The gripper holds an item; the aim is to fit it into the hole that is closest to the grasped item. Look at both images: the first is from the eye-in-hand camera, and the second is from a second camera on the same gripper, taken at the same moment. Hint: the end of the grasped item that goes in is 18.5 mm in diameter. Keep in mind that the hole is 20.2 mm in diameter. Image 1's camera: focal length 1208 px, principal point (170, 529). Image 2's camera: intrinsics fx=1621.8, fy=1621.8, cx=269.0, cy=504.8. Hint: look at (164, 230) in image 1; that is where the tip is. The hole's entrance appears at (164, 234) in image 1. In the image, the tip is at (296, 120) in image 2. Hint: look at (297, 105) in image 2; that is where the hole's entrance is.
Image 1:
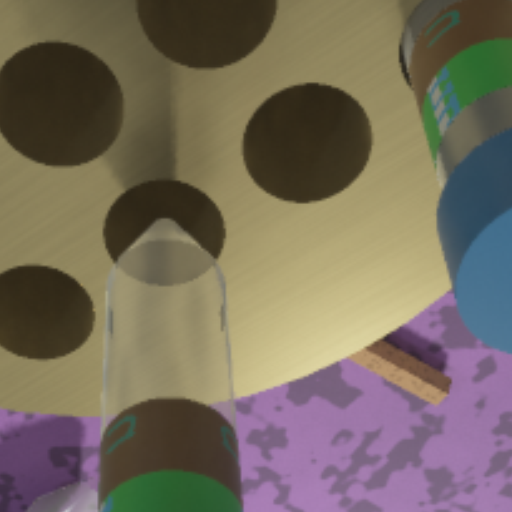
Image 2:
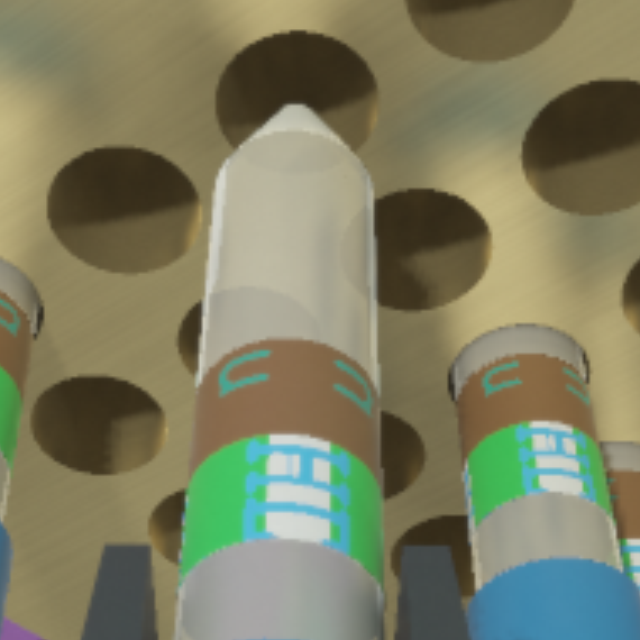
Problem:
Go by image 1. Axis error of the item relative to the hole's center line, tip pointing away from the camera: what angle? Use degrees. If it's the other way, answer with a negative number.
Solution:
0

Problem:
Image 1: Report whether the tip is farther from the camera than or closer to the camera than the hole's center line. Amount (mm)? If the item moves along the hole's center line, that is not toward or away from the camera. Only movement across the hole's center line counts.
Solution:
1.4 mm closer

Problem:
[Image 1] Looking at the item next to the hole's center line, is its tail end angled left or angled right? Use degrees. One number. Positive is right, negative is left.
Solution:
1

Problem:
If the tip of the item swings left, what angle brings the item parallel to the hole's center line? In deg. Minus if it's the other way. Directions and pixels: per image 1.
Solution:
-1
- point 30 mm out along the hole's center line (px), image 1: (162, 346)
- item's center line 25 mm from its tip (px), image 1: (166, 323)
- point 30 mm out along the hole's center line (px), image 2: (298, 255)
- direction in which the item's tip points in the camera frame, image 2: [0.03, -0.71, 0.70]
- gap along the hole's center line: 1.1 mm
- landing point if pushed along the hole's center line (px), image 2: (296, 115)
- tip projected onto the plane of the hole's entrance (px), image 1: (164, 227)

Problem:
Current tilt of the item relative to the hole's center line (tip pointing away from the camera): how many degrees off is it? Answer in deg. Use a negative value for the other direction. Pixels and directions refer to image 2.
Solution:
0

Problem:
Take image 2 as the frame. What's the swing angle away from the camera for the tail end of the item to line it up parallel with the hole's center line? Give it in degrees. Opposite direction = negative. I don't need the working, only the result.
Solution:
0

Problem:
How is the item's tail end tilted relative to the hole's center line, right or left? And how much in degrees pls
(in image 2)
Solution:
1 degree left
